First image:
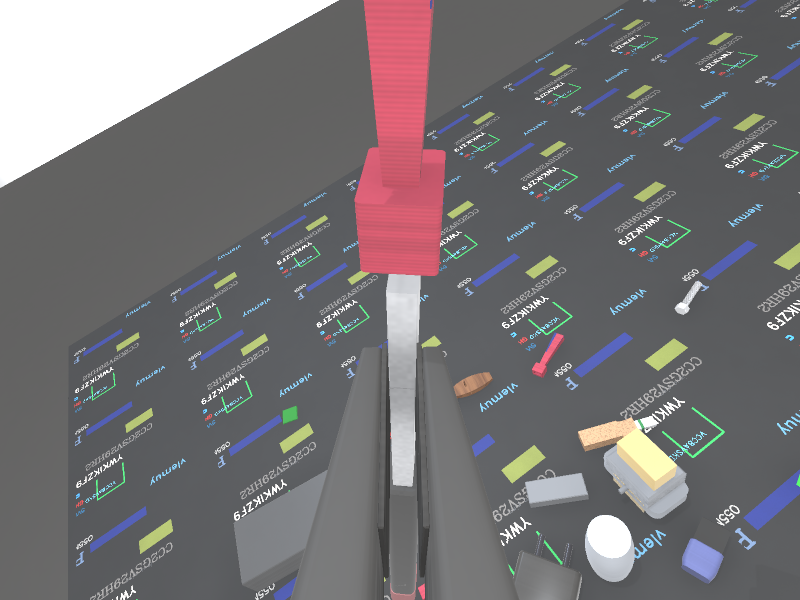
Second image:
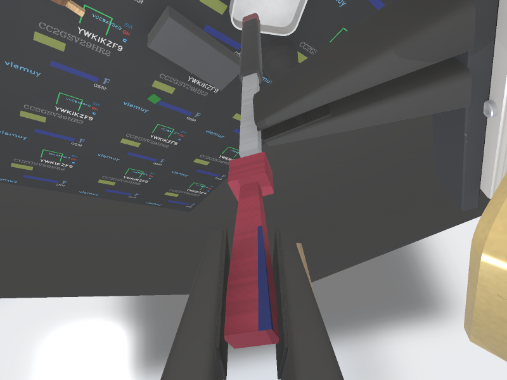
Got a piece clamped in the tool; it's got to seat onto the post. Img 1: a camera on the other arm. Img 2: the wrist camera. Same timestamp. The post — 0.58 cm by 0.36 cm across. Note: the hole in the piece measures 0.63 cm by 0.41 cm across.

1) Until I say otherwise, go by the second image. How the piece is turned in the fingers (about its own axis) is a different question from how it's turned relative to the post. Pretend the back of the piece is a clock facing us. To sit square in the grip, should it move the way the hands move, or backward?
It should move the way the hands move, 19°.
